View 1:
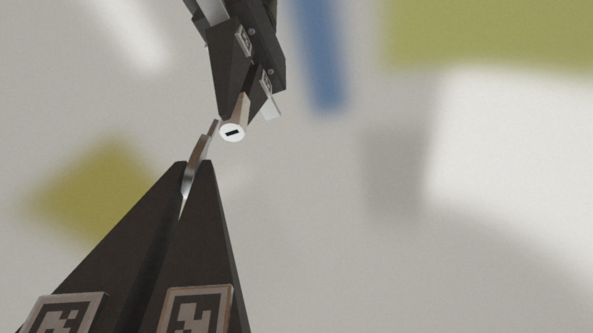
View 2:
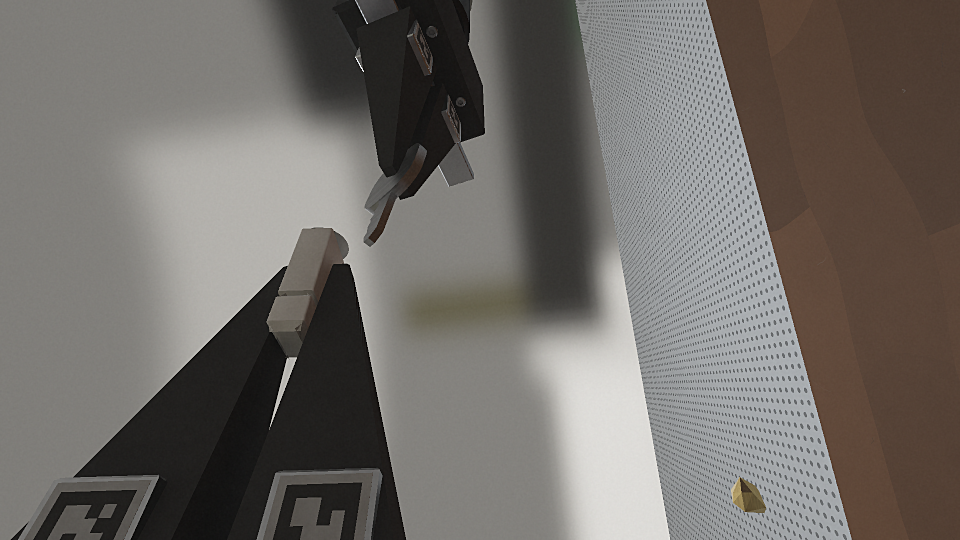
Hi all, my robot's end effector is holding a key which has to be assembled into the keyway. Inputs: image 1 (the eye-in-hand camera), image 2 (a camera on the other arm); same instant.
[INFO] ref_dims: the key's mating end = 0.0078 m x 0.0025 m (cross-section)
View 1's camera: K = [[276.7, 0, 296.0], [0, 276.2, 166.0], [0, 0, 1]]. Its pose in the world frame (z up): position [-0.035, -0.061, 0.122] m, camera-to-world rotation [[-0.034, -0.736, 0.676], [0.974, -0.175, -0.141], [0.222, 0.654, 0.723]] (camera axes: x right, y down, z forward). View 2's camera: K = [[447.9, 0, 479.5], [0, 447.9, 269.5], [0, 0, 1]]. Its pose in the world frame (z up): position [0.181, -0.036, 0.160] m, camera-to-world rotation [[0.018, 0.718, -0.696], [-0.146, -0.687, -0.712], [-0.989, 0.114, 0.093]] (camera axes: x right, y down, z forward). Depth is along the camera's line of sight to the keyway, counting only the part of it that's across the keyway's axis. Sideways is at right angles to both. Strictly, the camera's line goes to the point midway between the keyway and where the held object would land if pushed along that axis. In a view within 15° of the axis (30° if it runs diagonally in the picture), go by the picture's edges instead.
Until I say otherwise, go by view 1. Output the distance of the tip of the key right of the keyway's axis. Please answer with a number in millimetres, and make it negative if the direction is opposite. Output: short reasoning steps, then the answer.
Leading end at (216, 121), keyway at (232, 132)
Gap along the axis ≈ 3.0 mm
Pushed straight in, it lands at (217, 118)
Its miss has a component of 17.1 px left
Scale that way ≈ 1.87 px/mm
Offset = 17.1 / 1.87 = 9.1 mm
So: -9.1
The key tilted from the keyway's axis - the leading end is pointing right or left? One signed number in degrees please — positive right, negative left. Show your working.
Leading end at (216, 121)
30 mm back along its center line: (199, 158)
If it were straight, that would be at (206, 162)
The difference has a component of 7.6 px left
At about 2.29 px/mm, that's 7.6 / 2.29 = 3.3 mm
Its tail end leans asin(3.3 / 30) = 6° that way, so its leading end points right
So: 6
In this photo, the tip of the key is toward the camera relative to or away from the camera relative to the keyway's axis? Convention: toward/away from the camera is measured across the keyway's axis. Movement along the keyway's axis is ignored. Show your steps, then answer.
View 1: leading end at (216, 121), keyway at (232, 132)
View 2: leading end at (369, 242), keyway at (324, 245)
Let g be the gap along the axis, d the offset away from view 1's camera, and s the offset to the right in view 1
s ≈ -9.2 mm
In view 1 it looks -4.2 mm out along the axis: 0.67 g + 0.74 d + 0.03 s = -4.2
In view 2 it looks 4.7 mm out along the axis: 0.71 g - 0.64 d + 0.28 s = 4.7
Solving: g = 3.0 mm, d = -8.0 mm
So: Toward
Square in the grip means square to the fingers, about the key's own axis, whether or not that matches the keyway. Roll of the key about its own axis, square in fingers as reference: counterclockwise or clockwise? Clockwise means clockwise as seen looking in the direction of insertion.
Clockwise
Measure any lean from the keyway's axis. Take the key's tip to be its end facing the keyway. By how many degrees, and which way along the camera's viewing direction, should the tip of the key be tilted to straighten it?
3° toward the camera
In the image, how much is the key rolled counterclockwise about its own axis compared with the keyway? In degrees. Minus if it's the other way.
48
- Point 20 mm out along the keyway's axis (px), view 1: (227, 158)
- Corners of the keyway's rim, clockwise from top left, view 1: (224, 133), (237, 128), (239, 132), (227, 136)
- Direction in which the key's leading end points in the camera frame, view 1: [0.05, -0.68, 0.73]
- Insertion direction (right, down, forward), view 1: [-0.04, -0.74, 0.67]
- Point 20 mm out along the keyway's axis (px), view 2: (337, 202)
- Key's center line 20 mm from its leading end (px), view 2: (385, 203)
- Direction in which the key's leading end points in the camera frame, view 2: [-0.08, 0.68, -0.73]
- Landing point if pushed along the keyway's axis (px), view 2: (367, 249)
